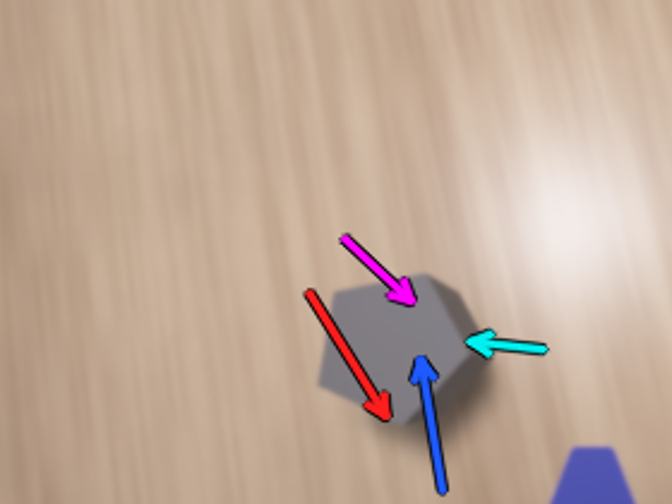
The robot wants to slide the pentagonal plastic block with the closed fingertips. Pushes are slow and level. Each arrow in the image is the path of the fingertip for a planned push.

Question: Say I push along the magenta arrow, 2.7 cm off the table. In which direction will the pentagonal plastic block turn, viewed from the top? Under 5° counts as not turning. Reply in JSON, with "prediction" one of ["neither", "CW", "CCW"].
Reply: {"prediction": "CW"}
